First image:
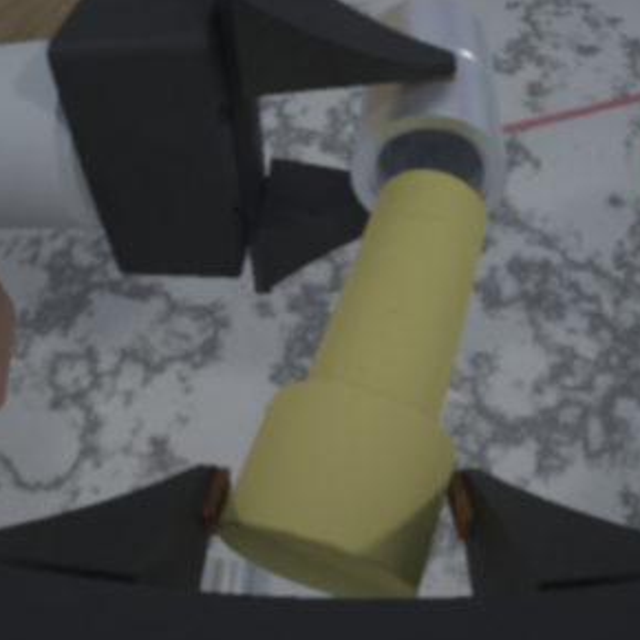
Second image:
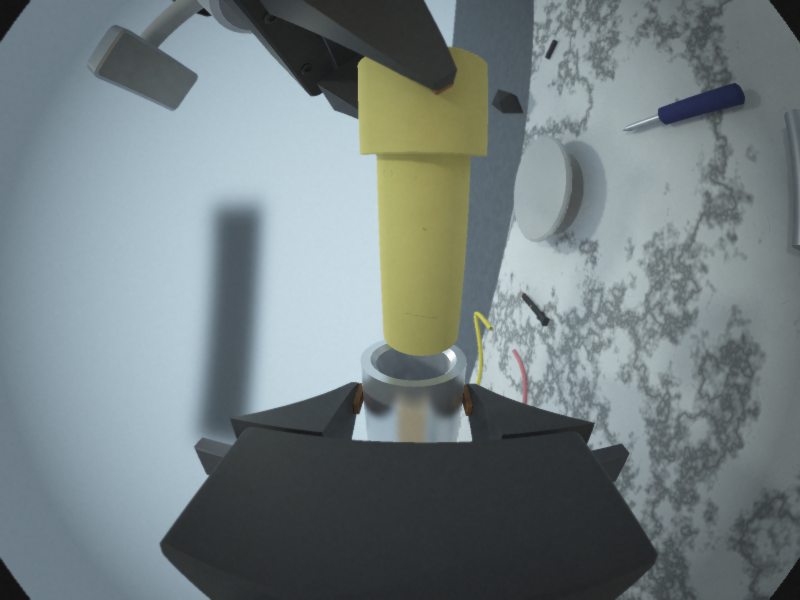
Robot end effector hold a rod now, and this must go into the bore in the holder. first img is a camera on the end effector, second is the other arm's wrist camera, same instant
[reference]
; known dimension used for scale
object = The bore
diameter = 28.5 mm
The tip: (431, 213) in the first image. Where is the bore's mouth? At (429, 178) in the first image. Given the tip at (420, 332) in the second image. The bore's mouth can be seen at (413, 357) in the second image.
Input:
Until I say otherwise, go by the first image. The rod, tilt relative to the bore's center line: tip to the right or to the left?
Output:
right
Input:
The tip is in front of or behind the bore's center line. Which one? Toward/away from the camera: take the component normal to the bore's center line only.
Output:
behind
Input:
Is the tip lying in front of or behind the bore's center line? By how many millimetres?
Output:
behind, 2.6 mm
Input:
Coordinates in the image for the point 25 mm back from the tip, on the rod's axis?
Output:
(408, 289)
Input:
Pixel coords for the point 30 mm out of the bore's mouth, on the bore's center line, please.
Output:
(428, 268)
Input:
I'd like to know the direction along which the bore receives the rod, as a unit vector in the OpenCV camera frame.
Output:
[0.14, -0.77, 0.62]
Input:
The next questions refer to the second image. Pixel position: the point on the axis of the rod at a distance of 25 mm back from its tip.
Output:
(422, 268)
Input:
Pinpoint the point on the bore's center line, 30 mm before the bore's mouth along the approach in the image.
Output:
(414, 279)
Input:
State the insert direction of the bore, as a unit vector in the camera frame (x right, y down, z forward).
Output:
[0.01, 0.96, 0.29]
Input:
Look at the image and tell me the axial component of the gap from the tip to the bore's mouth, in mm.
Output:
10.0 mm
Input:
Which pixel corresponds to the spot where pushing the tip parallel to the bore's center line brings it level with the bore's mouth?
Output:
(420, 356)
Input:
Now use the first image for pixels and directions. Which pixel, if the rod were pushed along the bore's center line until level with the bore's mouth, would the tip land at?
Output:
(431, 186)
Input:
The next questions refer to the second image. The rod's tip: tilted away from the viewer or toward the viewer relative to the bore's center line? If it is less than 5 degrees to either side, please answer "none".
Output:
away
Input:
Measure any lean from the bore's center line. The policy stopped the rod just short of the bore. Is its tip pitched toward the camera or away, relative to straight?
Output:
Its tip is pitched away from the camera.
